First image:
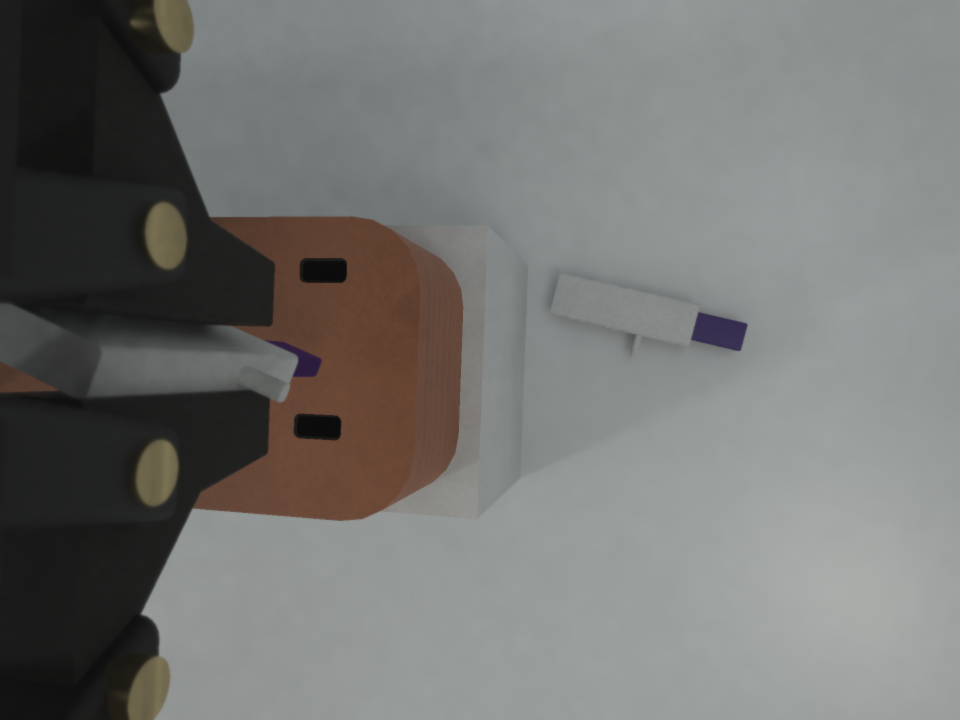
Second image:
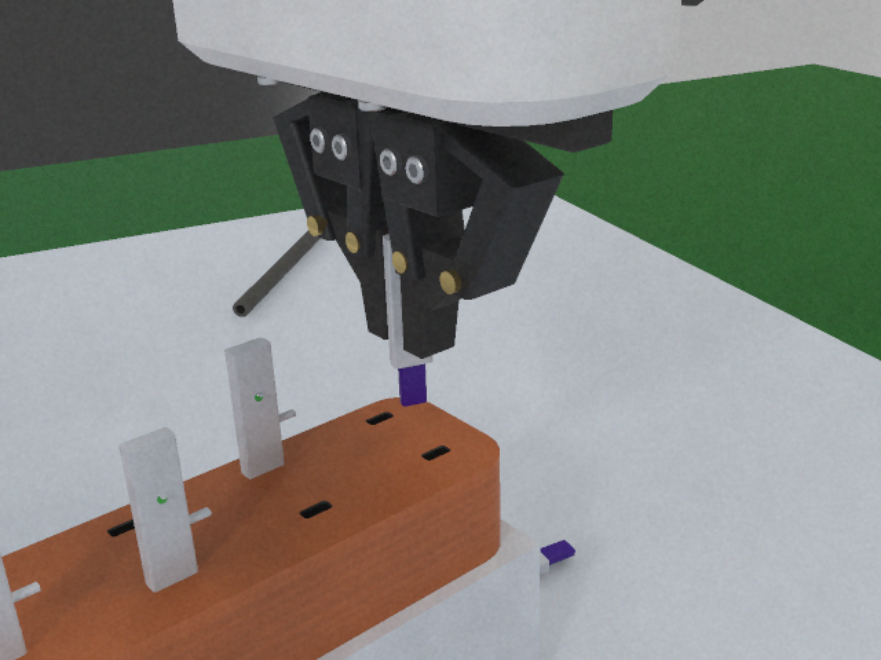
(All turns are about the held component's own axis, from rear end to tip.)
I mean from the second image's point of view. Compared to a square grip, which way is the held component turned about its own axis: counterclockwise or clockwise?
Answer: clockwise
